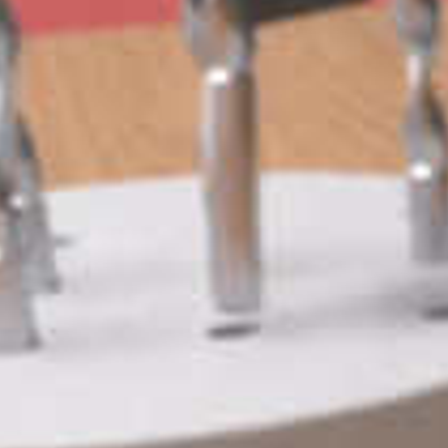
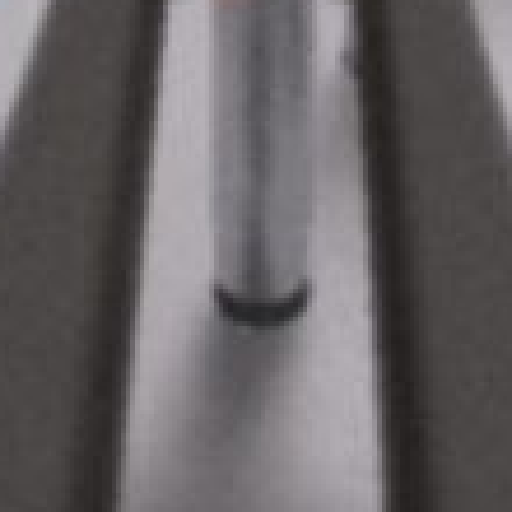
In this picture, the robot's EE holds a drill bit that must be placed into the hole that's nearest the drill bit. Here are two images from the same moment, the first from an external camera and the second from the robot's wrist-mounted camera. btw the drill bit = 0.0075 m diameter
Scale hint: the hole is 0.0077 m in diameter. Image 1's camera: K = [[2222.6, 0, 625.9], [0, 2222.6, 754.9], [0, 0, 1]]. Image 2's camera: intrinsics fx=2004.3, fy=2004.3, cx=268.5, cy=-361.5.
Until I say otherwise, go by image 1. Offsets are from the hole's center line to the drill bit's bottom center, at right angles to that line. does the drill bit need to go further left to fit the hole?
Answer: yes
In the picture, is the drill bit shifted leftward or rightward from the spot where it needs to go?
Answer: It's shifted rightward.
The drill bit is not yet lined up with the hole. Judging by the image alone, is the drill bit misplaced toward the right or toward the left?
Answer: Toward the right
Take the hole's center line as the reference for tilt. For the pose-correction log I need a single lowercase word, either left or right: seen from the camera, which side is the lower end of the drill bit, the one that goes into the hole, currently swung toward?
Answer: left
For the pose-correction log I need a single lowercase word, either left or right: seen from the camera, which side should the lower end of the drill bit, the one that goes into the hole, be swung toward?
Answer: right
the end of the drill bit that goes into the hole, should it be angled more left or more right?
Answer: right
